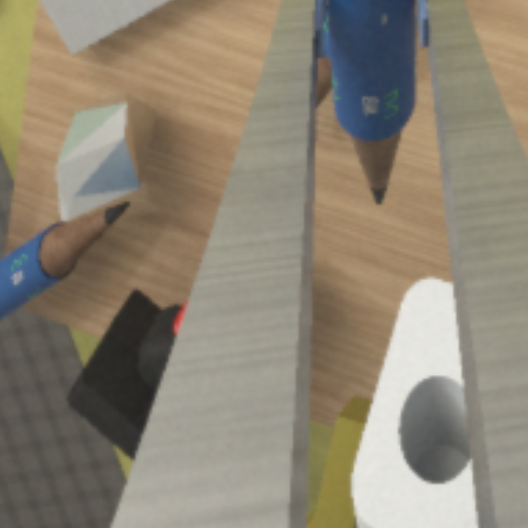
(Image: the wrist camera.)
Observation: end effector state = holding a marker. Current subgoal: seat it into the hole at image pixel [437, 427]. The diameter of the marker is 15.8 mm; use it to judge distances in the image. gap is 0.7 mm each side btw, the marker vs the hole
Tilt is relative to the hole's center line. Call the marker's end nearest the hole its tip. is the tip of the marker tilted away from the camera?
yes

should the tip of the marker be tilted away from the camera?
no

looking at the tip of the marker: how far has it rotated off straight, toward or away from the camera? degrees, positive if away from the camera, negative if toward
+3.1°

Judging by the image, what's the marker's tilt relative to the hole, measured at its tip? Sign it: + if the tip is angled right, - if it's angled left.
-2.3°

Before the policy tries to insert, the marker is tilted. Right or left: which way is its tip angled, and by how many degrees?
Left, 2.3 degrees

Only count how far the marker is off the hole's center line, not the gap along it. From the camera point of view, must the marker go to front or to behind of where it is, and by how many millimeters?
To front, 15.9 mm

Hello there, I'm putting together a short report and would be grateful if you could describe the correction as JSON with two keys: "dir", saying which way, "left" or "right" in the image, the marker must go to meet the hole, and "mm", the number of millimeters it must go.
{"dir": "right", "mm": 8.0}
